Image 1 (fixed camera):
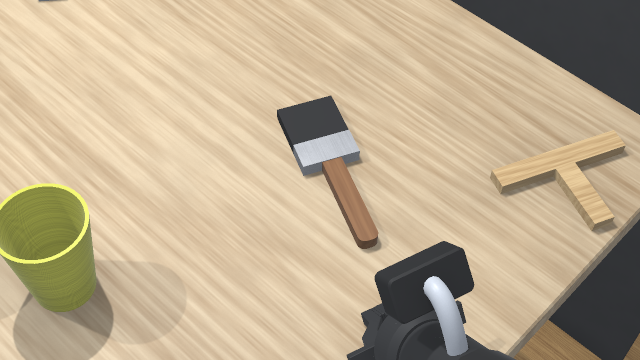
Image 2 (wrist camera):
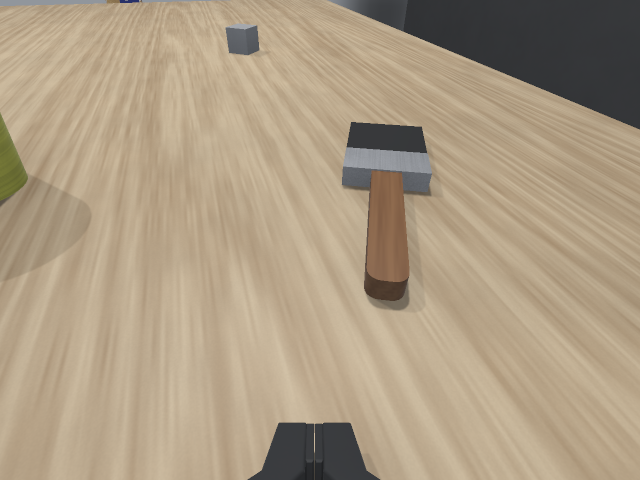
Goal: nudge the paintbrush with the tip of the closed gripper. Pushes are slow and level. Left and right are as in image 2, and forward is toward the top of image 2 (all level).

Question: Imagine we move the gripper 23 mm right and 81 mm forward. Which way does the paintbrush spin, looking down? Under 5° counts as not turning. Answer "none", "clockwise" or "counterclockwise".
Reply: none

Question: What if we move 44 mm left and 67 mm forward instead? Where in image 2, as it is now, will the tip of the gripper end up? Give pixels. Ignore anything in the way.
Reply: (216, 272)
